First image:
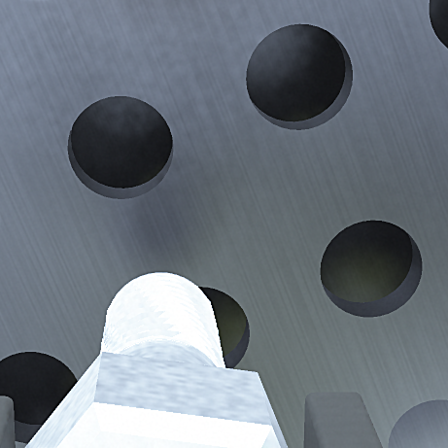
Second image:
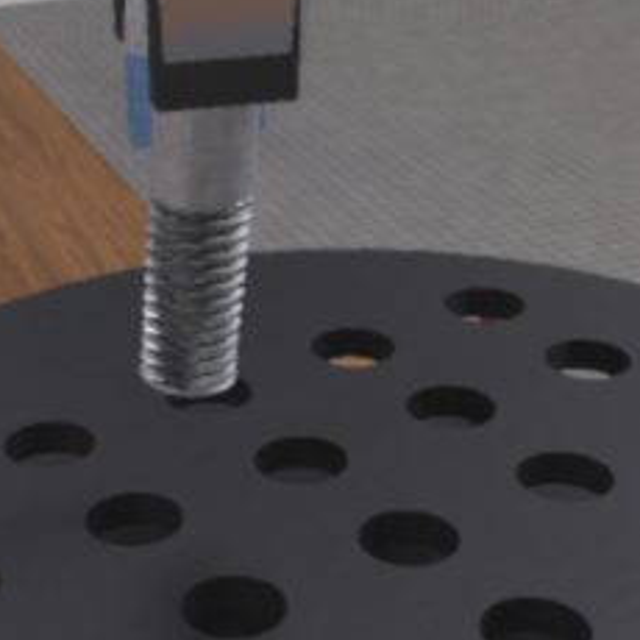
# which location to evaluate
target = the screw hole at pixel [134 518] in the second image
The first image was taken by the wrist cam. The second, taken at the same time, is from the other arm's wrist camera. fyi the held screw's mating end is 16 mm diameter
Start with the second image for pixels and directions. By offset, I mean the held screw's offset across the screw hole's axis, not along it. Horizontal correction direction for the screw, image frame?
left

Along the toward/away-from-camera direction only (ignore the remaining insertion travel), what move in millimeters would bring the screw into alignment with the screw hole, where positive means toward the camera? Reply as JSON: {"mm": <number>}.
{"mm": 7.9}

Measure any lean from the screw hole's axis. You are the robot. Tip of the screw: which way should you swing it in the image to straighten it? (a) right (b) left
a
